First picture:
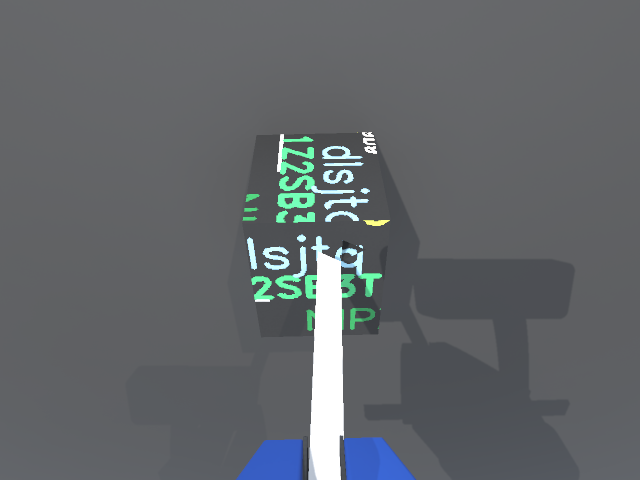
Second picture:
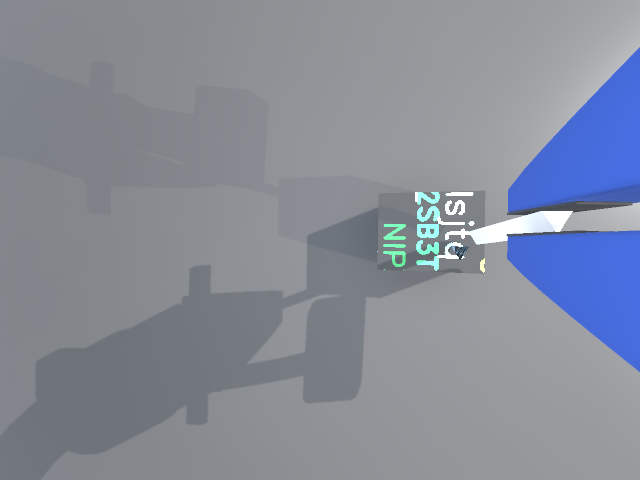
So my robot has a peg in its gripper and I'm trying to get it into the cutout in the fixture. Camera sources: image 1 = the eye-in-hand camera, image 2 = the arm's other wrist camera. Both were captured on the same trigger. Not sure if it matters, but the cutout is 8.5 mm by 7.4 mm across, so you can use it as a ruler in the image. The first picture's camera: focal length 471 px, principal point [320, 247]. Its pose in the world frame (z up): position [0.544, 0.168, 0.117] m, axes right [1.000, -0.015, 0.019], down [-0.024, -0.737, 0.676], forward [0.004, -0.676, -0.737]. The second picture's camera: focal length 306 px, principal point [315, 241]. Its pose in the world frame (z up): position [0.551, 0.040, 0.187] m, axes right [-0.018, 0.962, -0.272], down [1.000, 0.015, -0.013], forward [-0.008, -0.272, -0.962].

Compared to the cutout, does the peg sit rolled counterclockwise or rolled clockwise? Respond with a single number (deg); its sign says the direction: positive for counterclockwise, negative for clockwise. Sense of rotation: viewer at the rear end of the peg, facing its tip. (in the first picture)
0

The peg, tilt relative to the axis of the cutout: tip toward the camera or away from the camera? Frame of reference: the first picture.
Away

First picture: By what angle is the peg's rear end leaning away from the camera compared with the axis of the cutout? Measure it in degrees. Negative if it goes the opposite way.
-4

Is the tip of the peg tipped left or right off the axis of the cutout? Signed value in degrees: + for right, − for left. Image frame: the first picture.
2

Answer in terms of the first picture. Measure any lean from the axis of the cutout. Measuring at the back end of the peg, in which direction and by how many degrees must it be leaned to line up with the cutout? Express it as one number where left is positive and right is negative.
-2°

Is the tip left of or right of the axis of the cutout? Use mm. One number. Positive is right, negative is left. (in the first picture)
-7

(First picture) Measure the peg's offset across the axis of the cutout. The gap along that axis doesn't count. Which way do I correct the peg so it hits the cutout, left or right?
right

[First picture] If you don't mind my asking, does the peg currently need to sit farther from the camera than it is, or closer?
farther

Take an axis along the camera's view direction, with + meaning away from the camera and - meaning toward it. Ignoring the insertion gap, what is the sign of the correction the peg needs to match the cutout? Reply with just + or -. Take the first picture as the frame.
+
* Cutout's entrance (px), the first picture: [350, 250]
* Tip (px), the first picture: [325, 261]
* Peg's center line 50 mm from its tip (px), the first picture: [322, 424]
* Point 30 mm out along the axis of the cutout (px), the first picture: [357, 329]
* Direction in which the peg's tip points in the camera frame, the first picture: [0.02, -0.62, 0.78]
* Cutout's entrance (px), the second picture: [460, 251]
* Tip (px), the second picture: [476, 236]
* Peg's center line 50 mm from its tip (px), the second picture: [524, 225]
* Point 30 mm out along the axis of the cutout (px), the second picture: [472, 252]
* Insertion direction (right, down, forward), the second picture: [0.27, 0.01, 0.96]
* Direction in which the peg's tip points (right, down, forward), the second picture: [0.20, 0.05, 0.98]
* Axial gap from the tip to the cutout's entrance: 10 mm
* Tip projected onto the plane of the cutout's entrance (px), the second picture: [471, 236]
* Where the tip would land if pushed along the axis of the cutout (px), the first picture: [324, 237]

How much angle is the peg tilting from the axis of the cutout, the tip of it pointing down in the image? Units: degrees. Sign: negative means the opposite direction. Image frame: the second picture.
2

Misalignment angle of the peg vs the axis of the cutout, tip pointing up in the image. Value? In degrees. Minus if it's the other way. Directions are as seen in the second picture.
-2
